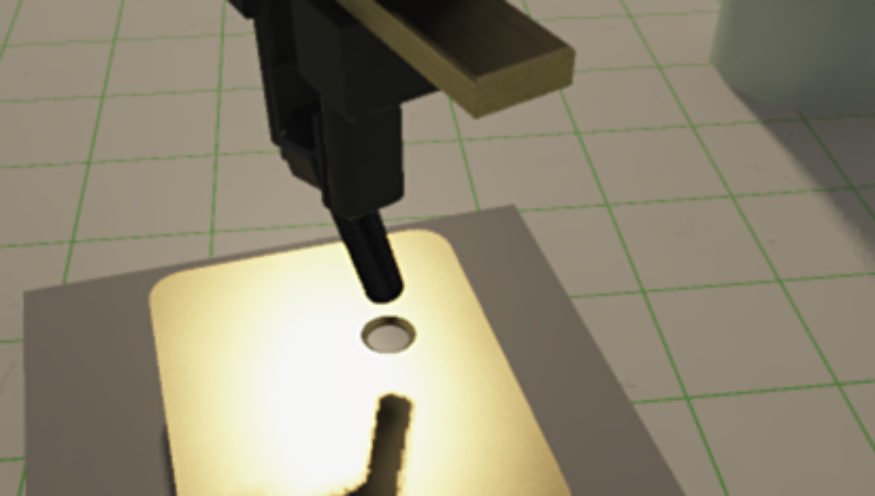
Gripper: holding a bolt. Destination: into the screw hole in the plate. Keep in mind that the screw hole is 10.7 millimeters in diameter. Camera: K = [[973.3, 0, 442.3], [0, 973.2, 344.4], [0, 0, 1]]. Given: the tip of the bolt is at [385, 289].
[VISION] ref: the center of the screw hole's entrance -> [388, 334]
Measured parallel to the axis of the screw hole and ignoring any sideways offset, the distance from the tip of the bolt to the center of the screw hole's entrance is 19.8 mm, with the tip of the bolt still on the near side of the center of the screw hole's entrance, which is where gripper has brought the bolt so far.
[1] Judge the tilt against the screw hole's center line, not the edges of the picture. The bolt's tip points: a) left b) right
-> b

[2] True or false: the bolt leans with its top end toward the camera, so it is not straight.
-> True

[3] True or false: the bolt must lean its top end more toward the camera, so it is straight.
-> False

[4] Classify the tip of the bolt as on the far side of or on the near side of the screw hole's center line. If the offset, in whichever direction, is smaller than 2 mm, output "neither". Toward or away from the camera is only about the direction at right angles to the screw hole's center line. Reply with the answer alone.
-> near side

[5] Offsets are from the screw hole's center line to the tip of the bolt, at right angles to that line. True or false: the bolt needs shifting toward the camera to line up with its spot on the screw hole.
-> False
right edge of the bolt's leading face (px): [405, 286]
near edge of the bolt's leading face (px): [386, 305]
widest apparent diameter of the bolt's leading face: 41 px
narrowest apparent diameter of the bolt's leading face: 30 px
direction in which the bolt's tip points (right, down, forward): [0.20, 0.59, 0.78]
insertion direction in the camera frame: [-0.02, 0.70, 0.71]
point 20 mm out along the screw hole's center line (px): [386, 273]
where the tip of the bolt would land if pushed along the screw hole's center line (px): [387, 350]
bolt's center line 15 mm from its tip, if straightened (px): [383, 239]
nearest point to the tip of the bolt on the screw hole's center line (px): [386, 274]
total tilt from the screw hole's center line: 14 deg
